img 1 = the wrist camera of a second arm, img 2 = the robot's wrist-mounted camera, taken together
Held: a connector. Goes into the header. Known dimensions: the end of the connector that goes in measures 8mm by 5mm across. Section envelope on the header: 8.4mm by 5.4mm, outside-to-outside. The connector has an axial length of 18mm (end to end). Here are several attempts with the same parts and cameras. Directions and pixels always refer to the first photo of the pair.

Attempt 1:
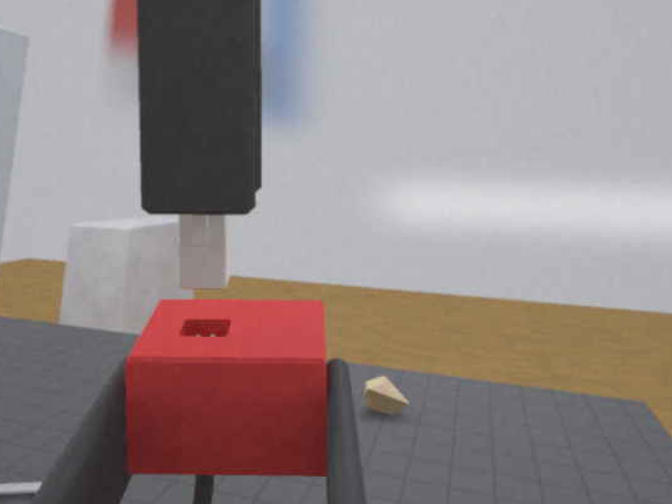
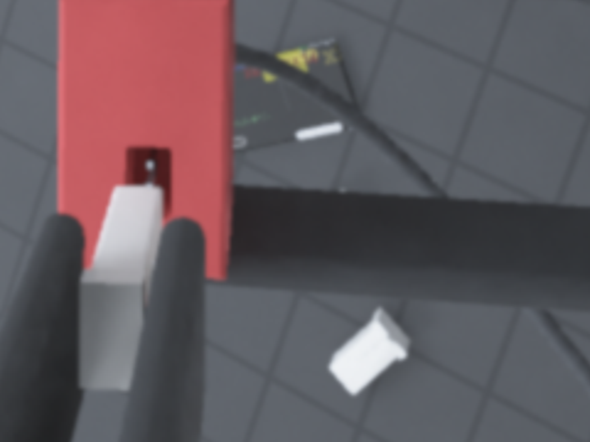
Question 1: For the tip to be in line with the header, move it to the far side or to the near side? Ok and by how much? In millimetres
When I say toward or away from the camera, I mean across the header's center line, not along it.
0.0 mm

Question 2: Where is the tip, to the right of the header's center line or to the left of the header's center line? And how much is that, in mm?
0.0 mm

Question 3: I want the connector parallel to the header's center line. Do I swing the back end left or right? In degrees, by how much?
0.0°

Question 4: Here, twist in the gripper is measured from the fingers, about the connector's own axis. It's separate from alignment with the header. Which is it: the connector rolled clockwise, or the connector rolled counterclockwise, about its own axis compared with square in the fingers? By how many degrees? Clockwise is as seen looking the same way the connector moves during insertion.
0.0°
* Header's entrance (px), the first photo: (205, 327)
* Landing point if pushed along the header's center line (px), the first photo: (205, 327)

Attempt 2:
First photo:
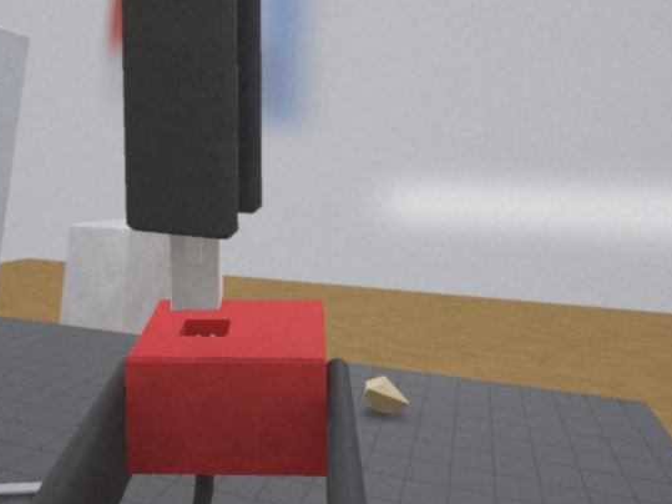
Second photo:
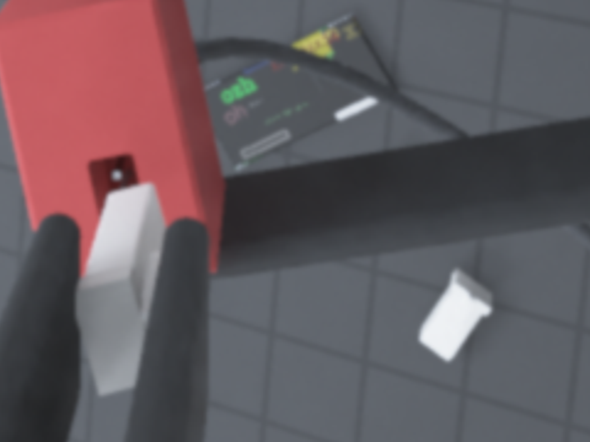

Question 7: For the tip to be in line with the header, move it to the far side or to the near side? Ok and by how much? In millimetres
Far side, 3.2 mm

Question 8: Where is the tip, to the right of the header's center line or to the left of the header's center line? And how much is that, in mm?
Left, 1.3 mm

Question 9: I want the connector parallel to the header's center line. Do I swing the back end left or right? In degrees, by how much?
0.0°

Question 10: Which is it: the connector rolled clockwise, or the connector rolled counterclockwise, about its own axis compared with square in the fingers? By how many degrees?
Counterclockwise, 16.8°
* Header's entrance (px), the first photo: (205, 327)
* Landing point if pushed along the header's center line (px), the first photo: (197, 339)

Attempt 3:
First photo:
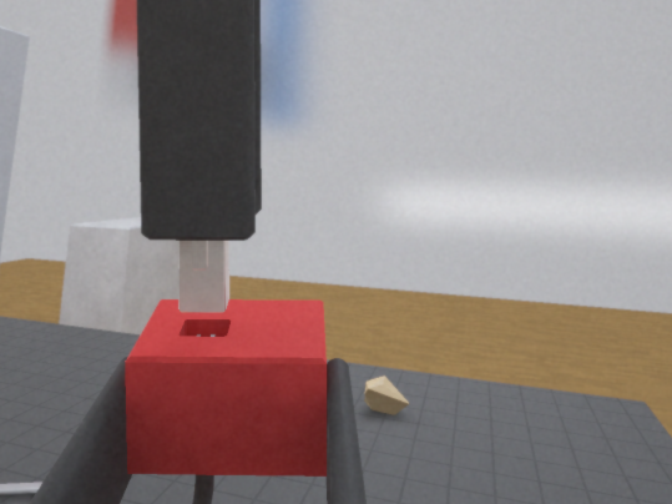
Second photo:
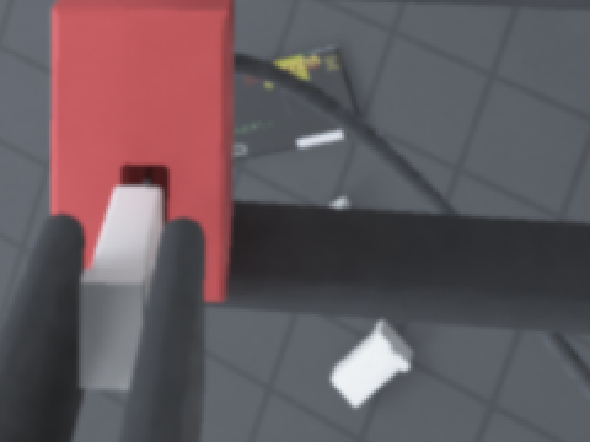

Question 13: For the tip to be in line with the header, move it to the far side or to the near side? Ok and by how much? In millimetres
Near side, 0.2 mm

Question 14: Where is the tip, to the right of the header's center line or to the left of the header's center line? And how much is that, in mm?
Left, 0.1 mm

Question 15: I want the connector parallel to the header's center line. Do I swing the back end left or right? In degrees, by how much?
0.0°

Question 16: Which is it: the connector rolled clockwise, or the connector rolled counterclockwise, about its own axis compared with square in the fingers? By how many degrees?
0.0°
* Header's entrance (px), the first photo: (205, 327)
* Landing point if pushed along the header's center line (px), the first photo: (205, 327)

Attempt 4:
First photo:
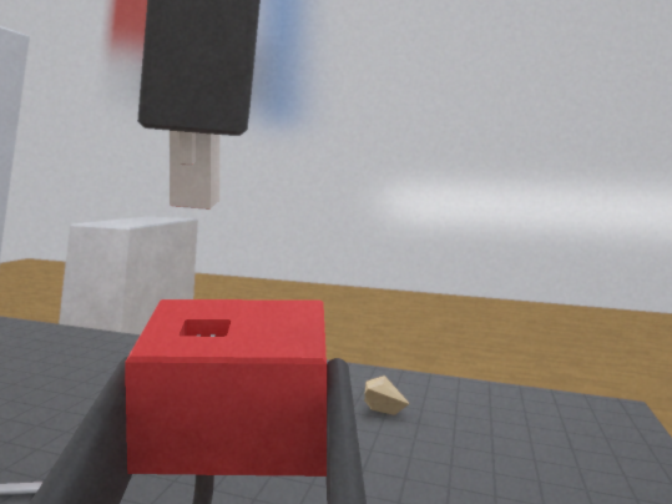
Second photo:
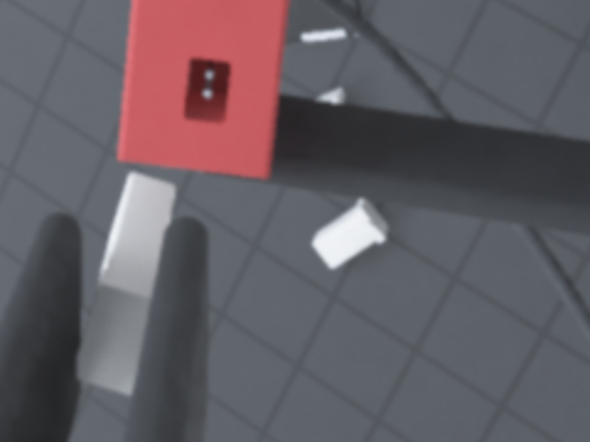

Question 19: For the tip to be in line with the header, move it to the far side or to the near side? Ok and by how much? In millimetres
Near side, 5.3 mm

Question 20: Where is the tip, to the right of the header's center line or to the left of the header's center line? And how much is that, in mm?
Left, 1.6 mm

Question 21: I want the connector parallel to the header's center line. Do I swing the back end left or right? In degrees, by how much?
Left, 0.6°

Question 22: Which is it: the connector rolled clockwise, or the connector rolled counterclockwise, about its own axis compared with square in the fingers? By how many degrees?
Clockwise, 16.2°
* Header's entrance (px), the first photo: (205, 327)
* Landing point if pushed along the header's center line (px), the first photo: (196, 312)

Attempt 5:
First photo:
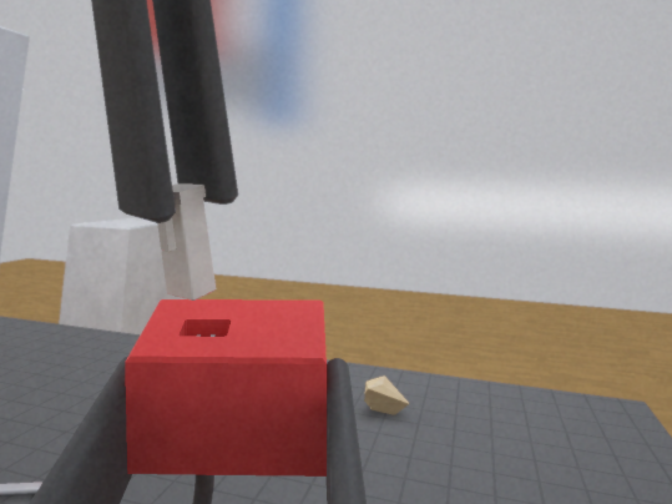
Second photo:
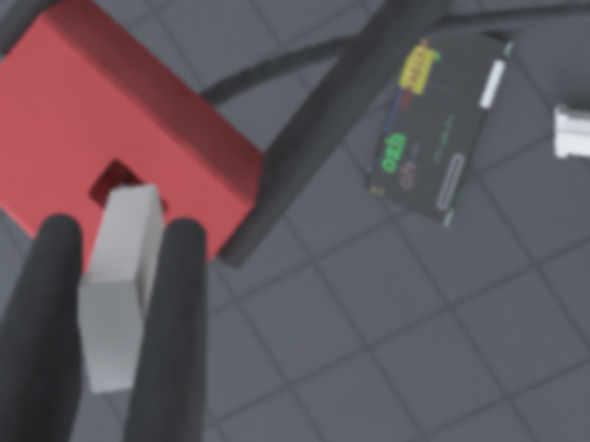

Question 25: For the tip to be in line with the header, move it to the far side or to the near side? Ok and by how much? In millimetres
Far side, 1.4 mm

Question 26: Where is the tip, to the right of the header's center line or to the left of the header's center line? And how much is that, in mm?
Left, 2.3 mm

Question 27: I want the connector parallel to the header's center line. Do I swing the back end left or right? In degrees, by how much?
Right, 7.1°

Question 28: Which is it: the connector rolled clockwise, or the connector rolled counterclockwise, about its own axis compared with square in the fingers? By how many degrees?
Counterclockwise, 10.8°
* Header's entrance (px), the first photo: (205, 327)
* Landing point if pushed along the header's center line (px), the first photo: (192, 333)
